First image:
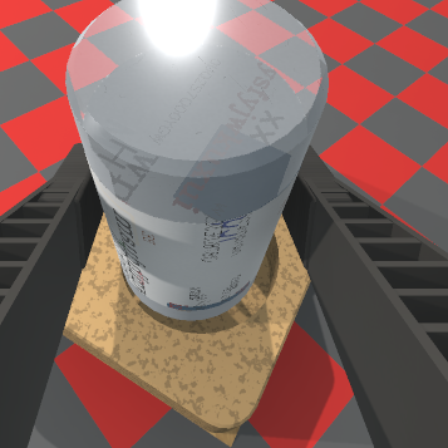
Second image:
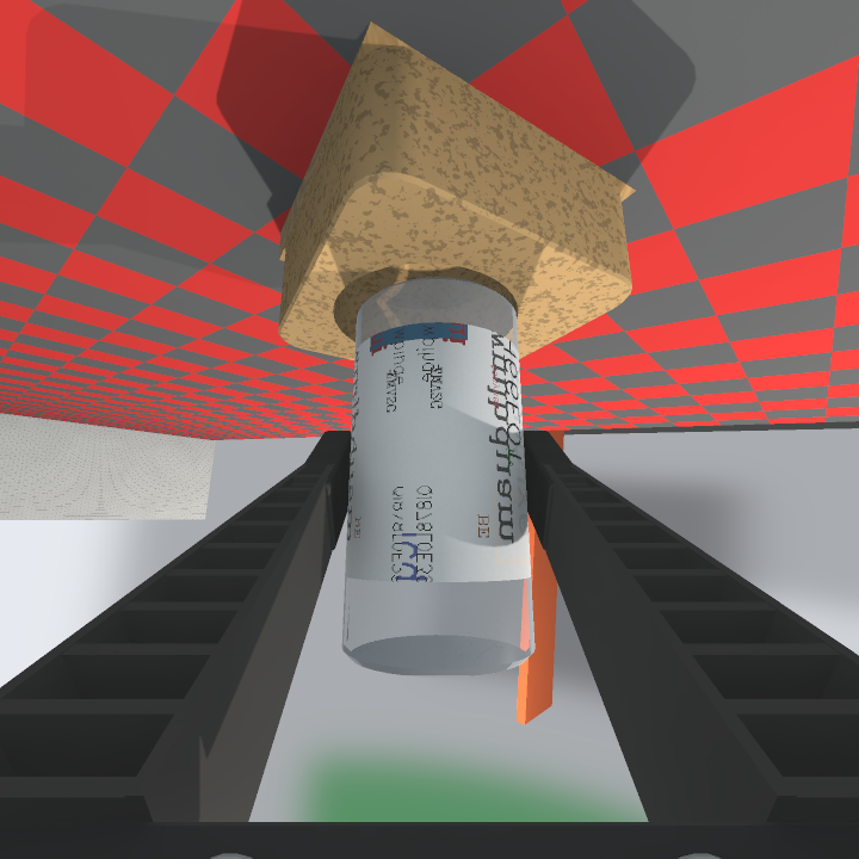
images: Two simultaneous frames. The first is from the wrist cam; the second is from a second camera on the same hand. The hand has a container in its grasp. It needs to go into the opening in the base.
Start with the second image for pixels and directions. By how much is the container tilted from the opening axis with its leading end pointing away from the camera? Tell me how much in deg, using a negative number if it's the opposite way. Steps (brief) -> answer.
If it were straight, the container would be seen about 61° from end-on
It's seen about 61° from end-on
Its back end leans 61 - 61 = 0°
Final answer: 0
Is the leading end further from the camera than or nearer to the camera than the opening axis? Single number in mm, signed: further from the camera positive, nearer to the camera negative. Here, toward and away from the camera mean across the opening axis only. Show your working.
The second image: leading end at (436,320), opening at (425,320)
The first image: leading end at (190,250), opening at (199,250)
Let g be the gap along the axis, d the offset away from the second image's camera, and s the offset to the right in the second image
s ≈ 3.4 mm
In the second image it looks 0.0 mm out along the axis: 0.87 g + 0.49 d - 0.01 s = 0.0
In the first image it looks -0.5 mm out along the axis: 0.37 g + 0.92 d - 0.1 s = -0.5
Solving: g = 0.2 mm, d = -0.2 mm
Final answer: -0.2
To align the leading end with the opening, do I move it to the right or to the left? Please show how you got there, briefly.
Leading end at (436,320), opening at (425,320)
Gap along the axis ≈ 0.2 mm
Pushed straight in, it lands at (436,320)
Its miss has a component of 10.6 px to the right
Scale that way ≈ 3.1 px/mm
Offset = 10.6 / 3.1 = 3.4 mm
Final answer: Left
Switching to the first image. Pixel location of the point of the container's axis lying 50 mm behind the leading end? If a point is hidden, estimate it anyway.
(192,183)
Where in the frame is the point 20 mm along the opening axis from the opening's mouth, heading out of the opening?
(201,227)
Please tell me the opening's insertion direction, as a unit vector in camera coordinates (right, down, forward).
[0.00, 0.56, 0.83]
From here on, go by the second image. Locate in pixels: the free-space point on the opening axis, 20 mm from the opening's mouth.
(425,378)
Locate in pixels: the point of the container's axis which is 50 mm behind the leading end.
(437,474)
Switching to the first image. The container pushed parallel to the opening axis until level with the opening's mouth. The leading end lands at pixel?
(190,251)
